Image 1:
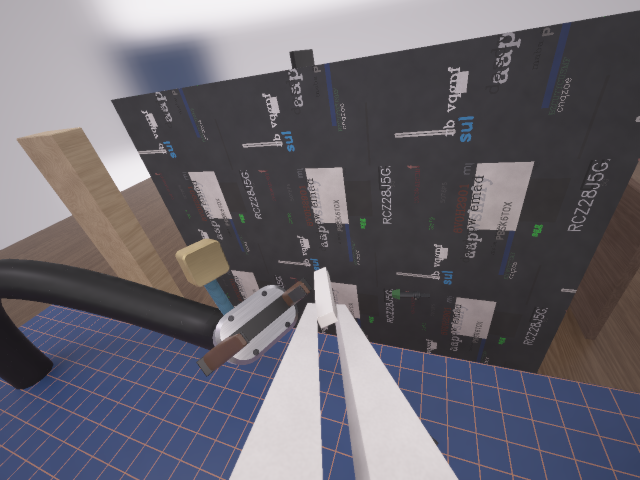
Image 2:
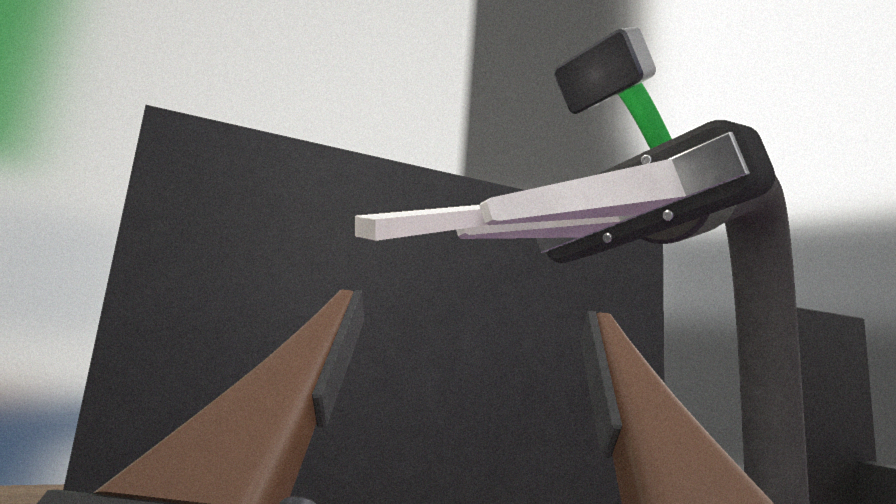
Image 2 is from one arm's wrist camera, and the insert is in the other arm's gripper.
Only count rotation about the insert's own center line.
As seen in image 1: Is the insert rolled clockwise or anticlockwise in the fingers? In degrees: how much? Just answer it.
Anticlockwise, 27°
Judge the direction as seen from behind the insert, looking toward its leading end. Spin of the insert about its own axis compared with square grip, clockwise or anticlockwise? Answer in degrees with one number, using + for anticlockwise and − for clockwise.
27
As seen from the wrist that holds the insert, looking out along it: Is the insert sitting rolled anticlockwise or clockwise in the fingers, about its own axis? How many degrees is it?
Anticlockwise, 27°
